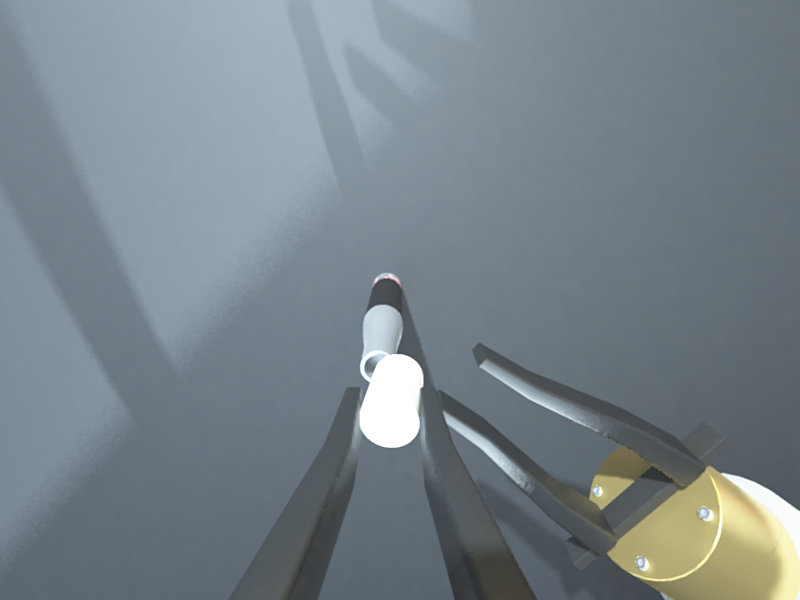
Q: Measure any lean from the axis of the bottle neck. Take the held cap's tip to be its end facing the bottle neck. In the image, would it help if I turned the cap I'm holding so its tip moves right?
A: No
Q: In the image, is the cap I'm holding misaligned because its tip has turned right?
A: Yes
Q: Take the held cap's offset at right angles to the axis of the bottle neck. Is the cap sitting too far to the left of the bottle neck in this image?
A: No
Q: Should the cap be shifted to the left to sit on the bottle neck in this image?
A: Yes
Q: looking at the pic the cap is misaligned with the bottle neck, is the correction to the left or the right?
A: to the left
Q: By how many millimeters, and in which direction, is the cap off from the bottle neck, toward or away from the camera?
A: 1.8 mm toward the camera
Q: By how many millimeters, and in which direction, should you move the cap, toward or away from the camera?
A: 1.8 mm away from the camera
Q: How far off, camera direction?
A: 1.8 mm too close to the camera.
